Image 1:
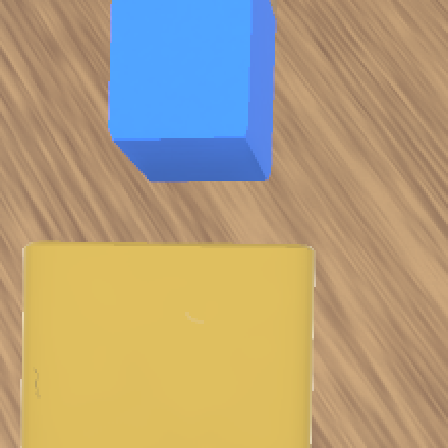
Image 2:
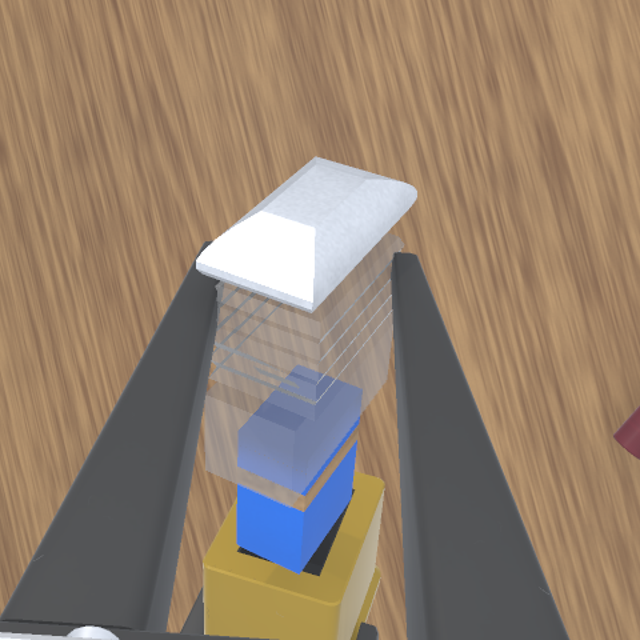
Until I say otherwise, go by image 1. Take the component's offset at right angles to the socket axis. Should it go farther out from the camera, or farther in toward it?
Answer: Farther out from the camera, 10.0 mm.

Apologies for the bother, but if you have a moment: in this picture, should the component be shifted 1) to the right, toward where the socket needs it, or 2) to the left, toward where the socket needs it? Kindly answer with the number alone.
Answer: 2
